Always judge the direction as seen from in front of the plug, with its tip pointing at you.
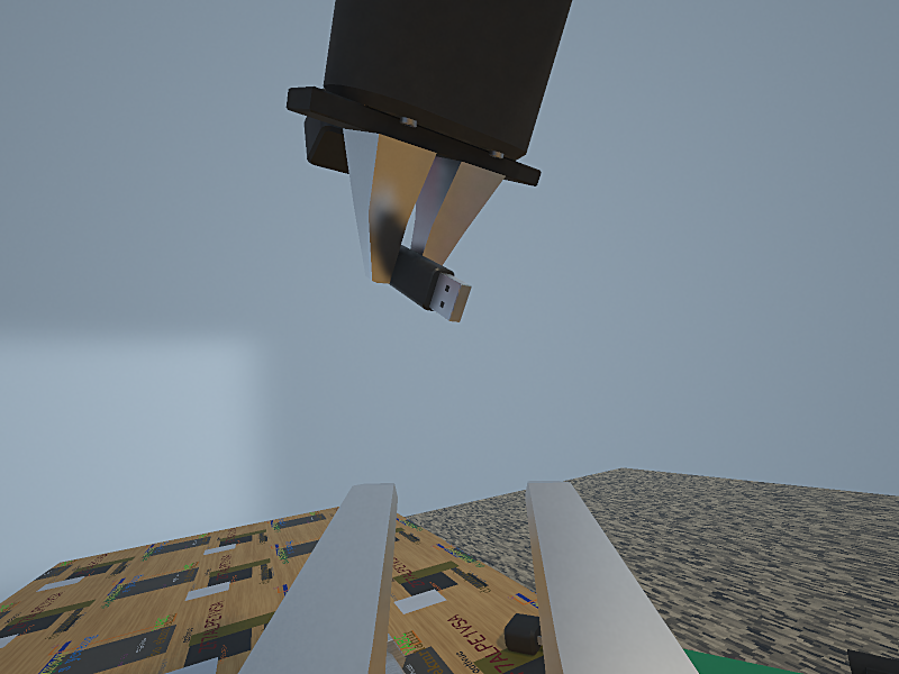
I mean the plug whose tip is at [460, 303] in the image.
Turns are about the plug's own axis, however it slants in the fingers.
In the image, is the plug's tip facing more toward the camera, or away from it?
Toward
